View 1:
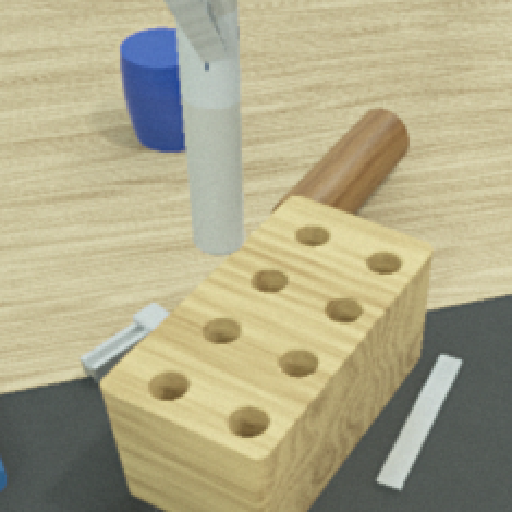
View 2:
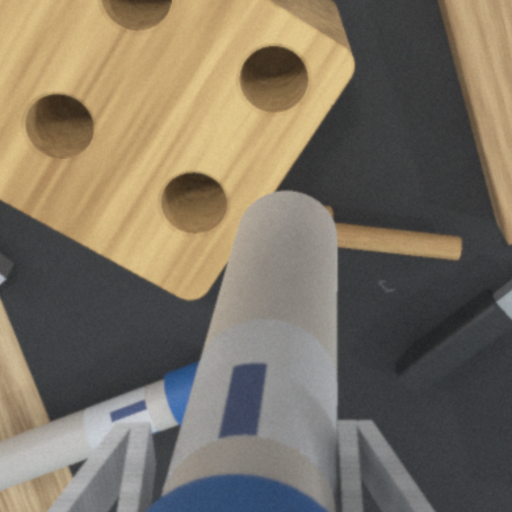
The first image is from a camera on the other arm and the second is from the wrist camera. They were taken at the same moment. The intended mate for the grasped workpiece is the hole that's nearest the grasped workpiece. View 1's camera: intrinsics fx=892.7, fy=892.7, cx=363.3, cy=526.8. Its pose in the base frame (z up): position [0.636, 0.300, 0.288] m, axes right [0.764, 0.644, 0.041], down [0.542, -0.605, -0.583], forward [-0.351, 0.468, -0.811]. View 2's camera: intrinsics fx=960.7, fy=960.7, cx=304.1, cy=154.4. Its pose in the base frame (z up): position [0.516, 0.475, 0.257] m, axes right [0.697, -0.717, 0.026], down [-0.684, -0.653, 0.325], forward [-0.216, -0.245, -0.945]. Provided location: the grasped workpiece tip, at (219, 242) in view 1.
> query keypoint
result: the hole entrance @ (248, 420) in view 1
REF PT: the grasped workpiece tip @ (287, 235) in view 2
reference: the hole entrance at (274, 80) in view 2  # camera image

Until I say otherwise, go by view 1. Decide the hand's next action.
Tilt the grasped workpiece's back end 3 degrees left and 3 degrees towards the camera, pivoting on its tip. Move the grasped workpiece 3.4 mm right and 1.8 mm away from the camera. Then slide it straight in.
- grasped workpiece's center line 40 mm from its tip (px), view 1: (211, 96)
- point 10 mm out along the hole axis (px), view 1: (246, 400)
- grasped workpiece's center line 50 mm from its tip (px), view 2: (258, 438)
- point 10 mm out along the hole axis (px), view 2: (273, 92)
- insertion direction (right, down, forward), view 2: [-0.03, -0.33, 0.95]
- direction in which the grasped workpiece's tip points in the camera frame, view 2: [0.03, -0.28, 0.96]
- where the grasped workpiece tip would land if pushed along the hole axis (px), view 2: (284, 95)
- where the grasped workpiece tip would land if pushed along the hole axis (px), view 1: (238, 425)
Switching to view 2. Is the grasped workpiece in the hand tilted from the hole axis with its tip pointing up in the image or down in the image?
down
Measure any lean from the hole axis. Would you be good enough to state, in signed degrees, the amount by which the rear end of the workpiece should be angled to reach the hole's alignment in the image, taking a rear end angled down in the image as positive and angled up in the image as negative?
+2°
